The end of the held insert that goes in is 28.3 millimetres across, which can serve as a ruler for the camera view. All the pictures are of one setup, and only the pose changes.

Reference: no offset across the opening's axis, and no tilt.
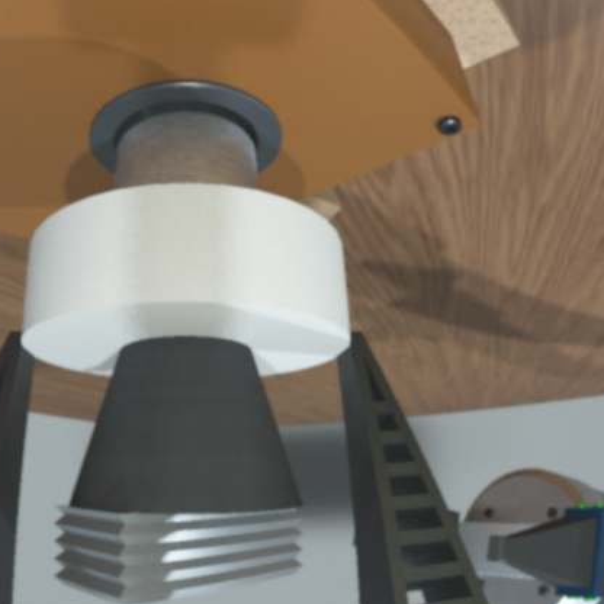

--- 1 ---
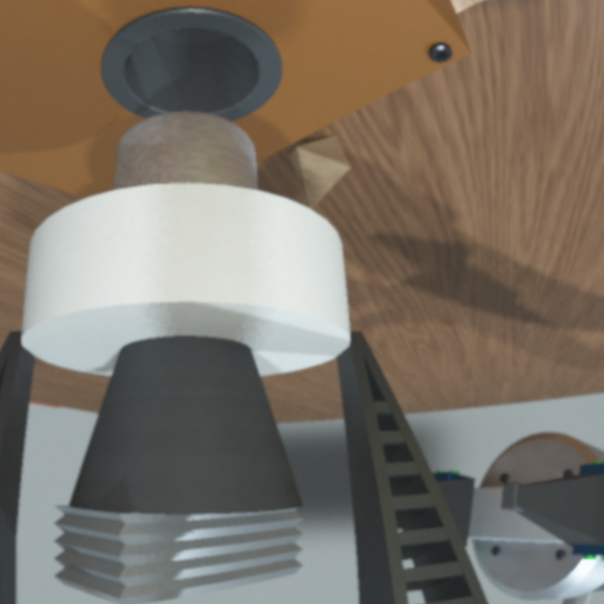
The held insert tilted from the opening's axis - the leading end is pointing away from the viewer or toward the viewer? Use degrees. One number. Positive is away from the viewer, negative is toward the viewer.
0
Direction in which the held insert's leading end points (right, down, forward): [0.00, -0.97, 0.24]

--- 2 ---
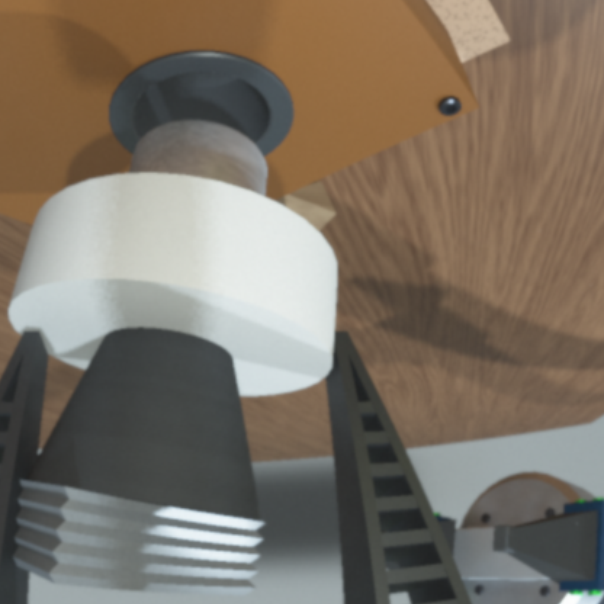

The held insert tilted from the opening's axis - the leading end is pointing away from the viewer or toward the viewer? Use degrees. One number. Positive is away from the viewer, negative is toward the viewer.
1
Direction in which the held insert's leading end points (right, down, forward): [0.15, -0.93, 0.33]

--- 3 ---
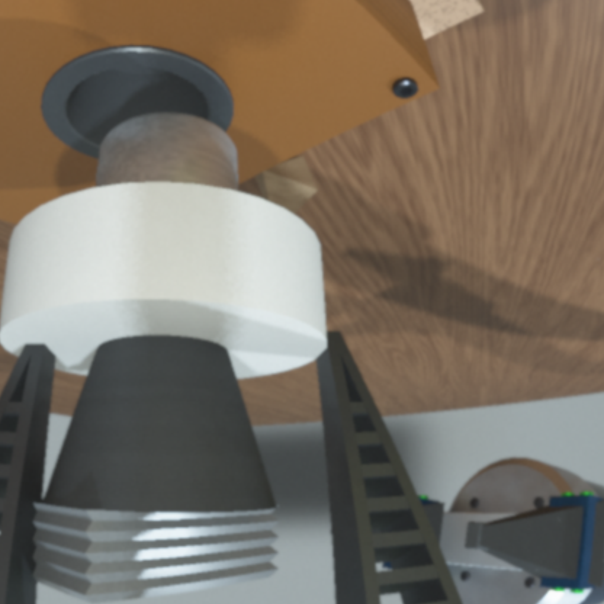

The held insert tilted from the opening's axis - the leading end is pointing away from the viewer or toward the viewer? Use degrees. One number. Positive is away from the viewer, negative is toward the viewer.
1
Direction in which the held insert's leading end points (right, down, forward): [0.01, -0.97, 0.26]

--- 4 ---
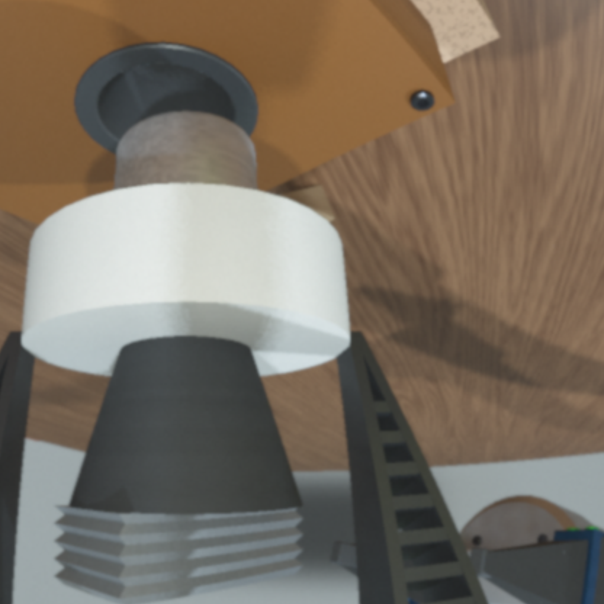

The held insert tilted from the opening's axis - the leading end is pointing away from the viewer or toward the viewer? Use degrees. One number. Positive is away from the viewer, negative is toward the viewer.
-4
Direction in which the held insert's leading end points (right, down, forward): [0.00, -0.97, 0.24]

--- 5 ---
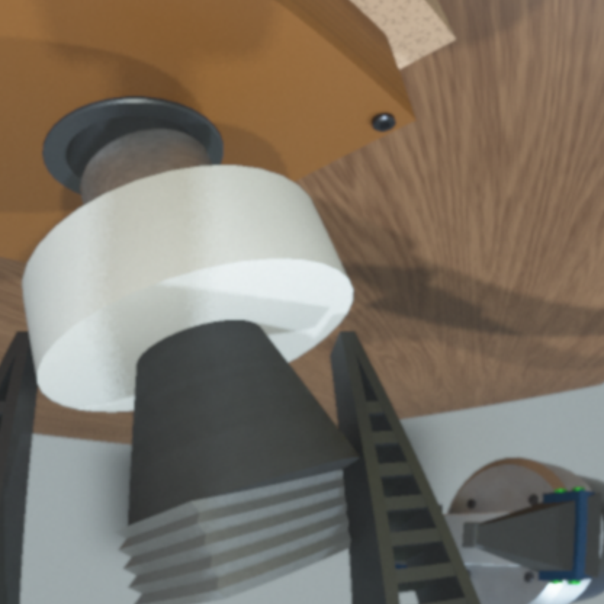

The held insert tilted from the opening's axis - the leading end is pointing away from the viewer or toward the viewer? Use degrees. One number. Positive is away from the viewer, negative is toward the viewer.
8
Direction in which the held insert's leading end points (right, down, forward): [-0.27, -0.89, 0.38]

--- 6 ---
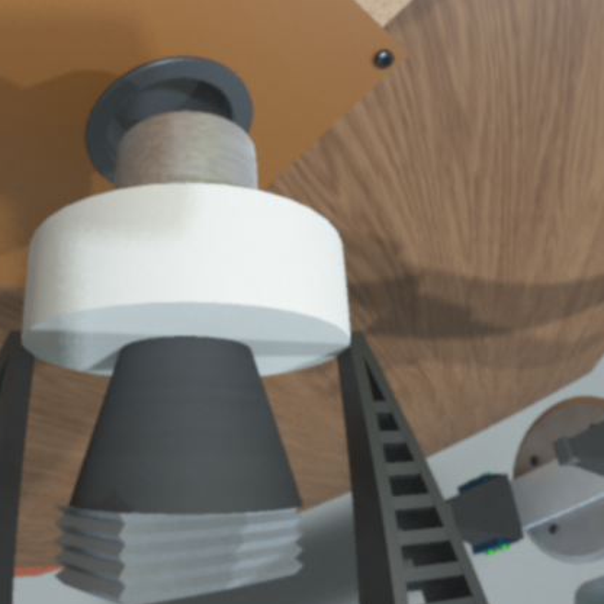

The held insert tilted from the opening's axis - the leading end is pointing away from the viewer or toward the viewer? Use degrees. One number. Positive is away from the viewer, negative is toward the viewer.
-10
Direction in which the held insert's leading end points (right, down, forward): [0.00, -0.97, 0.24]

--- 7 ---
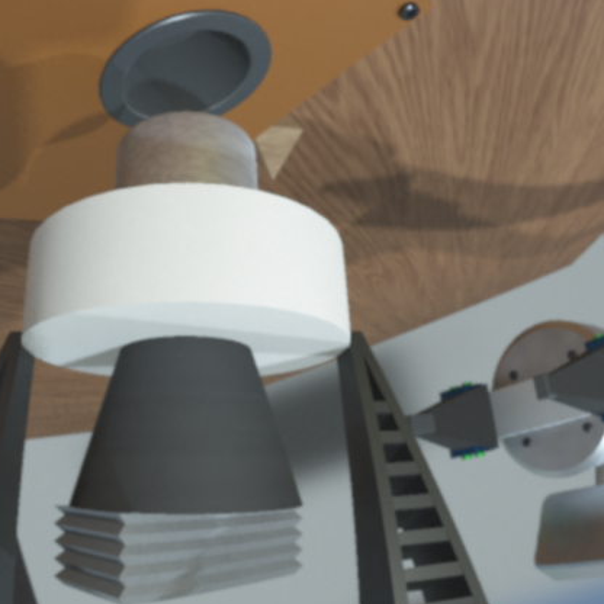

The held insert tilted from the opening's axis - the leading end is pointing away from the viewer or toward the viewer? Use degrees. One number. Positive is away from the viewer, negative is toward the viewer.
5
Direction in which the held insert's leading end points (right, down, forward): [0.00, -0.97, 0.24]
